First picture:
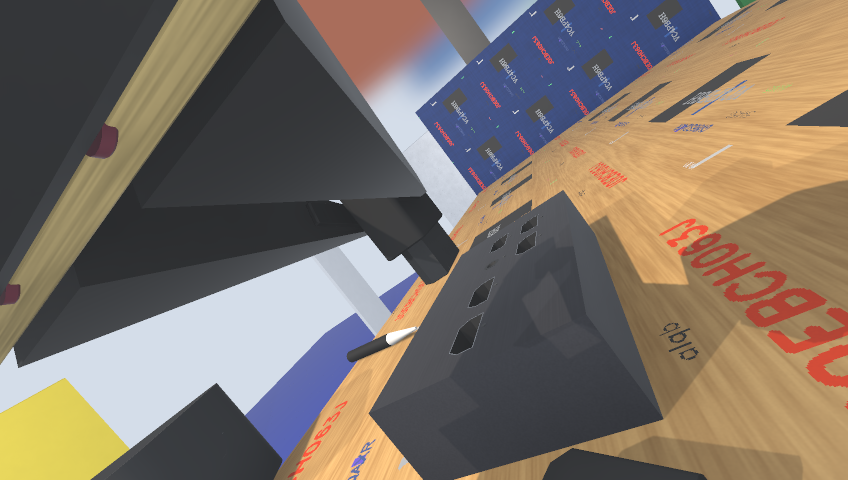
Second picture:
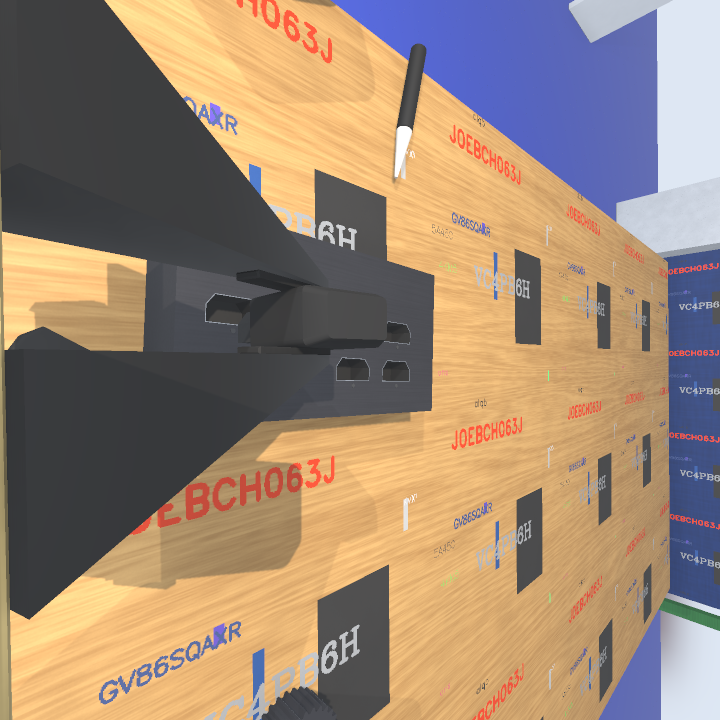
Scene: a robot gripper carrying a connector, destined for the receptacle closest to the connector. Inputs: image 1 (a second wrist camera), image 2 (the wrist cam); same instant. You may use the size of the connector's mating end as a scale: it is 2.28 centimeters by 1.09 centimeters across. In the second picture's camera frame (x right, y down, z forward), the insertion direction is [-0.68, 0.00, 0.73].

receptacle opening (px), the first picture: (466, 334)
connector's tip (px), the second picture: (266, 328)
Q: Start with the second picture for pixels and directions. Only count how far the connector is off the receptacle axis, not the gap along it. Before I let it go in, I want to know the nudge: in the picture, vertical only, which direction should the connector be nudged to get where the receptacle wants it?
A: Up
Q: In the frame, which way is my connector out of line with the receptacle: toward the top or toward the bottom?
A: bottom
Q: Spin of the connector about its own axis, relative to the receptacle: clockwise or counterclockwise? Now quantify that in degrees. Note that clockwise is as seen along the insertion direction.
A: counterclockwise, 3 degrees
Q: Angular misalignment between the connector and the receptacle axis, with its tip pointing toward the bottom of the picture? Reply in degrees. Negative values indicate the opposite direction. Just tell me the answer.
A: 0
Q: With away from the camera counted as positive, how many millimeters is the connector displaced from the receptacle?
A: -2 mm
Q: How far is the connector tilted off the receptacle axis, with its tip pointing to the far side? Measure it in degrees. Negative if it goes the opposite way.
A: 1
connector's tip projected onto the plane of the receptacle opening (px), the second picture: (232, 333)
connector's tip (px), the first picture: (443, 268)
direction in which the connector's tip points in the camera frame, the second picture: [-0.67, 0.00, 0.74]
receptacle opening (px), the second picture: (233, 310)
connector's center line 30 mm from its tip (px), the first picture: (392, 203)
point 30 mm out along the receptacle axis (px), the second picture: (272, 302)
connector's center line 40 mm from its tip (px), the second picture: (336, 319)
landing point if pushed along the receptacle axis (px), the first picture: (486, 324)
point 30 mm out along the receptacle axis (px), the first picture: (418, 273)
